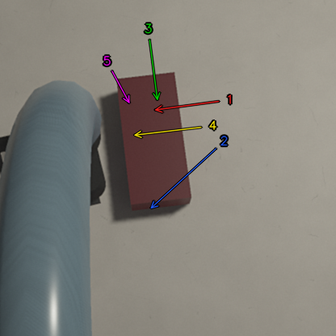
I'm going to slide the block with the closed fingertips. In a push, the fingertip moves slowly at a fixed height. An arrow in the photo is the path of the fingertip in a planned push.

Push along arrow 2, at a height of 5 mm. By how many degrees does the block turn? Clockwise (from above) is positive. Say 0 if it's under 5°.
29
